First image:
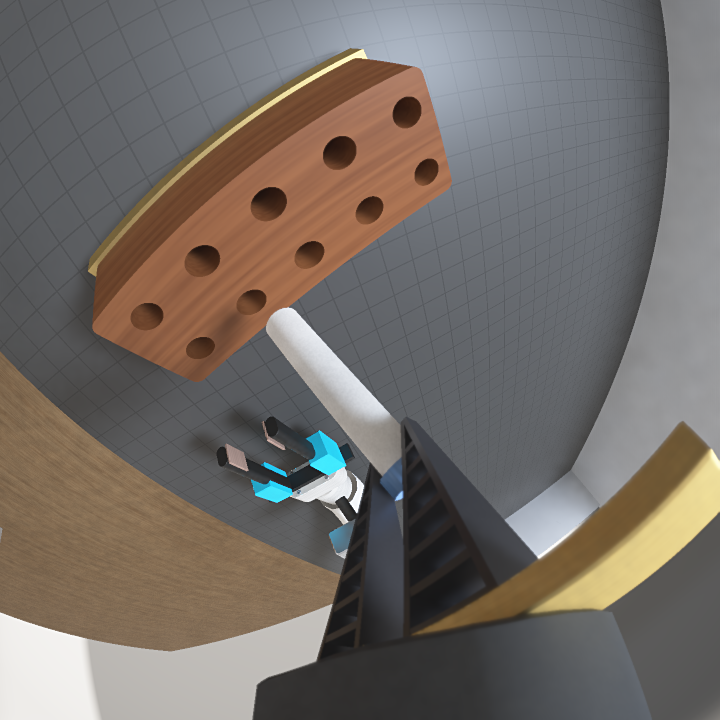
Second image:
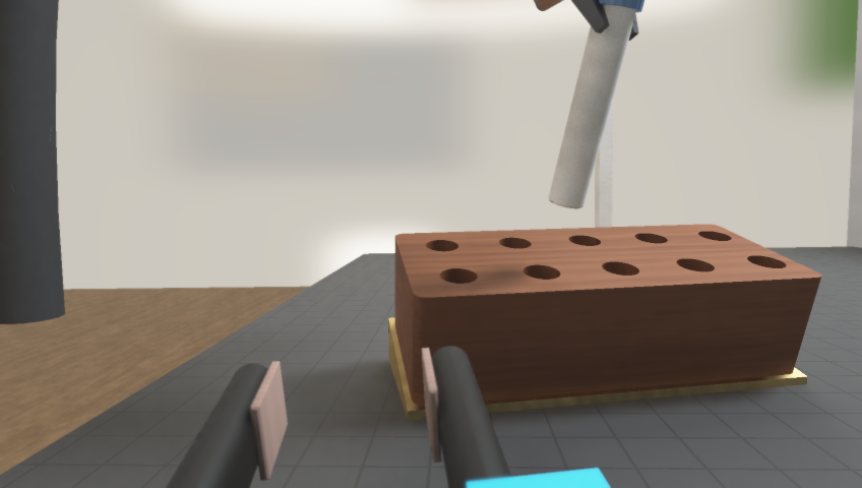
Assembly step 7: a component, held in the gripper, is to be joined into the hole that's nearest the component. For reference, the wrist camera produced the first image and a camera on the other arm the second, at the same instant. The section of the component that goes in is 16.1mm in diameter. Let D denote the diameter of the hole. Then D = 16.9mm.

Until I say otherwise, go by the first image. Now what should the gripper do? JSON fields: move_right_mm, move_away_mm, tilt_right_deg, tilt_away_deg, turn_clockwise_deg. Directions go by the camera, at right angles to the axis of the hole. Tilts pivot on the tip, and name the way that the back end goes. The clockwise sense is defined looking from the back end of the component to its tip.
{"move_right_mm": -8.4, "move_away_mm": 9.0, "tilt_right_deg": -8, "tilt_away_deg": 1, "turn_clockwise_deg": 0}
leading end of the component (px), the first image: [281, 321]
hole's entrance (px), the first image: [251, 302]
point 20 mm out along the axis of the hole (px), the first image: [263, 327]
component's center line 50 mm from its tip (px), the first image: [346, 398]
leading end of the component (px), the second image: [565, 203]
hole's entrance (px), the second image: [541, 272]
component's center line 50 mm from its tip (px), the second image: [594, 90]
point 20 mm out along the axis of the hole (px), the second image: [546, 230]
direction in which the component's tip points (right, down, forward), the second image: [-0.16, 0.93, 0.34]
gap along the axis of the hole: 30 mm
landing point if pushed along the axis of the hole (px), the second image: [558, 265]
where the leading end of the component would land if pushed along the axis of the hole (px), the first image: [260, 283]

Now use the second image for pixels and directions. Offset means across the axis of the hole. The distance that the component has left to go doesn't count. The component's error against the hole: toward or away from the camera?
Away

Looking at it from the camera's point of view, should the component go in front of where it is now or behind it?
front
